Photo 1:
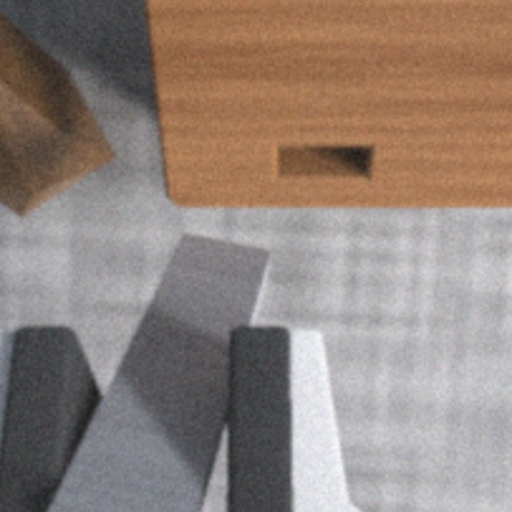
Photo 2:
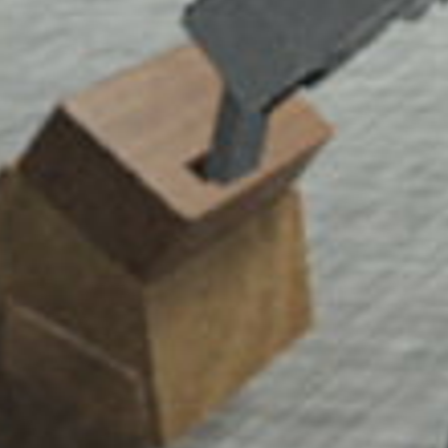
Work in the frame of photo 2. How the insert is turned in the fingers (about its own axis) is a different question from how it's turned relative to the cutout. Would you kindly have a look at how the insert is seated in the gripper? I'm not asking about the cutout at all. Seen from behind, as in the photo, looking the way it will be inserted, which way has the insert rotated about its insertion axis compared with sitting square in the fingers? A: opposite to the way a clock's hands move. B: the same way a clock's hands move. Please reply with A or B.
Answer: B
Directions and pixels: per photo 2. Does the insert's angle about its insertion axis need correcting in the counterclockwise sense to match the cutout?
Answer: Yes.
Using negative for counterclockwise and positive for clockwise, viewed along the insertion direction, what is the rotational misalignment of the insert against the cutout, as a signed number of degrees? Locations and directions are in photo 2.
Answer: +7°
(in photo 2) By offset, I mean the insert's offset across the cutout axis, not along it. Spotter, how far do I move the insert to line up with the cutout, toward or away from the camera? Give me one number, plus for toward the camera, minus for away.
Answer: -14.1 mm
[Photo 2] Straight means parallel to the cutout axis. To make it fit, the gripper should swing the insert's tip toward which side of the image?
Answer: Left
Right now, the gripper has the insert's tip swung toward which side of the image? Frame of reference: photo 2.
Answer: Right
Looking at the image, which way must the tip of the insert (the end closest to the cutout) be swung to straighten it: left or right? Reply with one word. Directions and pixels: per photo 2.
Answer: left
